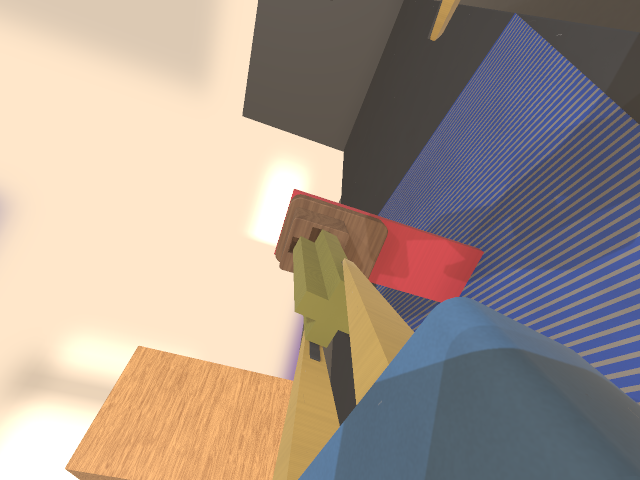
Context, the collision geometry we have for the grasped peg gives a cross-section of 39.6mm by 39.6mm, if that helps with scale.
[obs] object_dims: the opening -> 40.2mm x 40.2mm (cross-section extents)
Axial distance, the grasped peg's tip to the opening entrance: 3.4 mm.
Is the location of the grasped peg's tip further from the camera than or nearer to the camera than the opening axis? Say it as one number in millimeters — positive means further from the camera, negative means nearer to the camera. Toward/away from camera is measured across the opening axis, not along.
0
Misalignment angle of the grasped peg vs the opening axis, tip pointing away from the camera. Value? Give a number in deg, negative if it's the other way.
1
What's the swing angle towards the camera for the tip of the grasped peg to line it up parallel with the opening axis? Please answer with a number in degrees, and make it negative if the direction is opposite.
1
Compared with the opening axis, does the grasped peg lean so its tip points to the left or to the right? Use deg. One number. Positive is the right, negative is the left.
-4
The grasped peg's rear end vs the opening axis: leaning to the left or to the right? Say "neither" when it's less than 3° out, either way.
right
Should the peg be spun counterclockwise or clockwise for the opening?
Counterclockwise
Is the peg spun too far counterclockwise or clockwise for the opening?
Clockwise
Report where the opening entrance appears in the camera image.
(313, 251)
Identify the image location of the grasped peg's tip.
(317, 253)
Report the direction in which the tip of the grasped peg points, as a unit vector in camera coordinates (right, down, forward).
[-0.10, -0.32, 0.94]
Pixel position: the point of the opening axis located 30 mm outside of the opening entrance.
(314, 267)
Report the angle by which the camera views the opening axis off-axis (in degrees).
22
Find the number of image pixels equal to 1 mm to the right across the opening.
1.2
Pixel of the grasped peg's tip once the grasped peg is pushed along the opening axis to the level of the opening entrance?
(317, 251)
